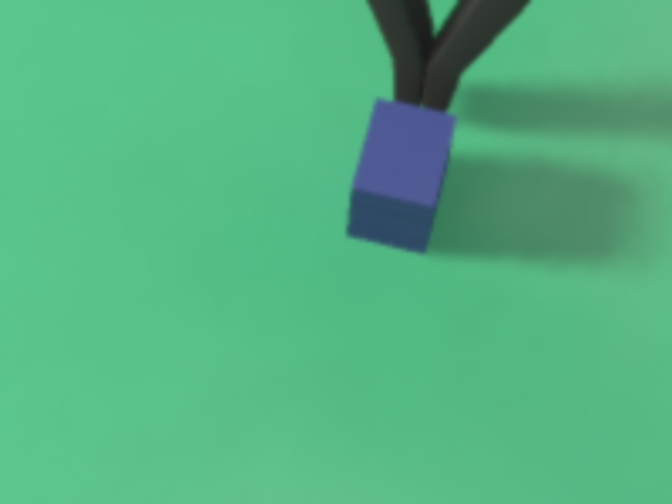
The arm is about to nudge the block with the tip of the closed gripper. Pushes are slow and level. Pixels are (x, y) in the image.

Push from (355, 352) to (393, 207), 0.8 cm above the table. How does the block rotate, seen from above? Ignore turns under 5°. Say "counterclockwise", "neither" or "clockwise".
neither
